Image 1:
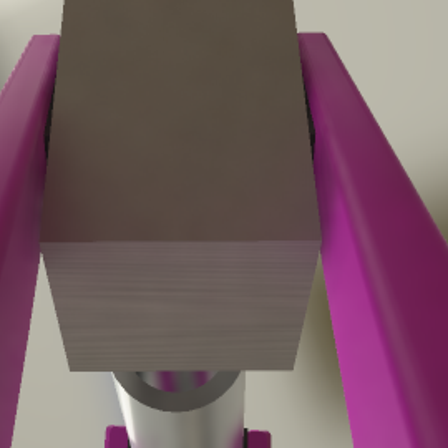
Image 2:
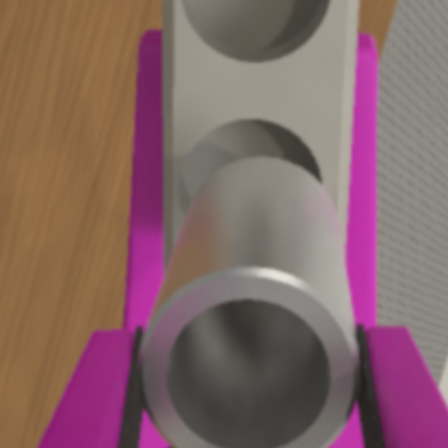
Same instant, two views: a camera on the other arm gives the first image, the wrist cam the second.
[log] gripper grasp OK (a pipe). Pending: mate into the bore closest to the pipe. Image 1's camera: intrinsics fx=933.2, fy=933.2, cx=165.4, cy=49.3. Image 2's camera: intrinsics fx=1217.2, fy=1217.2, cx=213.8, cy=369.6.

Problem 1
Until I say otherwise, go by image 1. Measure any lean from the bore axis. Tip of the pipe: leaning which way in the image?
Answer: Left

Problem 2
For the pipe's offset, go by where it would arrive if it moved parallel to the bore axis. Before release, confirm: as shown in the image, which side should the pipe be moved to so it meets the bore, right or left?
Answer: Right

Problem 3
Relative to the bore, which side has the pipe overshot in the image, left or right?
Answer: Left

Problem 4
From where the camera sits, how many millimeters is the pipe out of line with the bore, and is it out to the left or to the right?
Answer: 2 mm, to the left

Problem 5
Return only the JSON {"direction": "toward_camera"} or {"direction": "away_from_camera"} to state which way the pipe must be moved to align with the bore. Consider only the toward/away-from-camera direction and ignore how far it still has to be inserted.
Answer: {"direction": "away_from_camera"}

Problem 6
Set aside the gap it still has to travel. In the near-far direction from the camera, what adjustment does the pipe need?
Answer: Move it farther from the camera.
